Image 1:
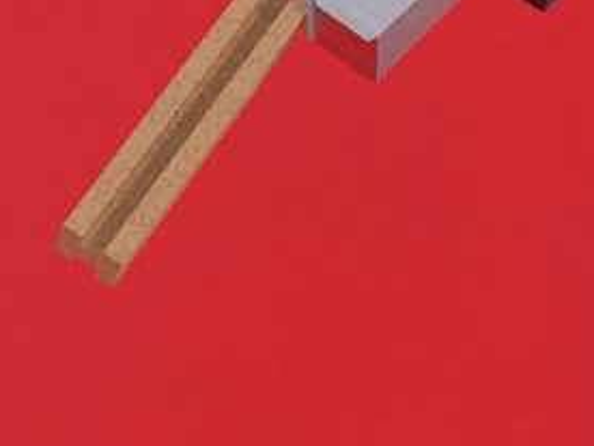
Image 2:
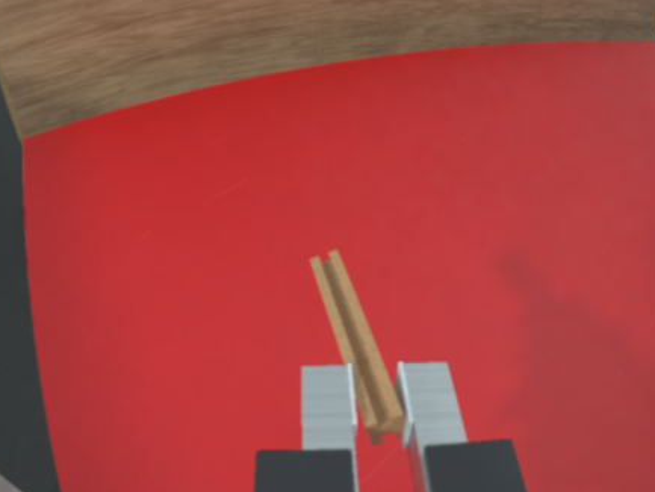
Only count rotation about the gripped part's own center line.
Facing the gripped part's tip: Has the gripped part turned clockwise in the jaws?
Yes
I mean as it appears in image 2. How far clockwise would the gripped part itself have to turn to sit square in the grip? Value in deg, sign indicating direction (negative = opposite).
+16
